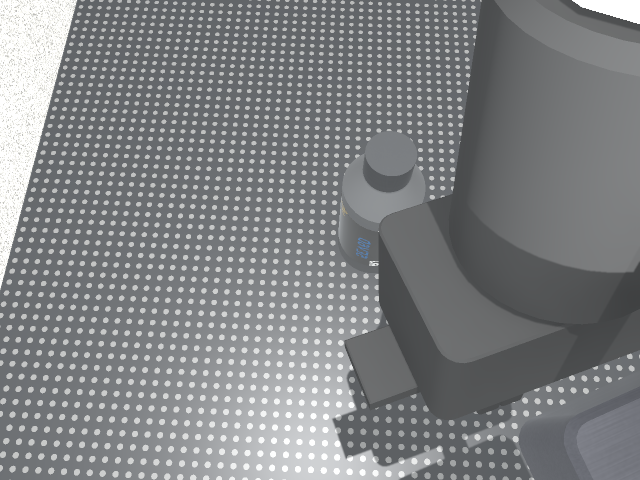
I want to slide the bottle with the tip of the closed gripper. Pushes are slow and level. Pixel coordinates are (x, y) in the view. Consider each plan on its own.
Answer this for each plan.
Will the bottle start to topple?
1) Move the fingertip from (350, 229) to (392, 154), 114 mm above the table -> Yes
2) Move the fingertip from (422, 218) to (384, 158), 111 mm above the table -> Yes
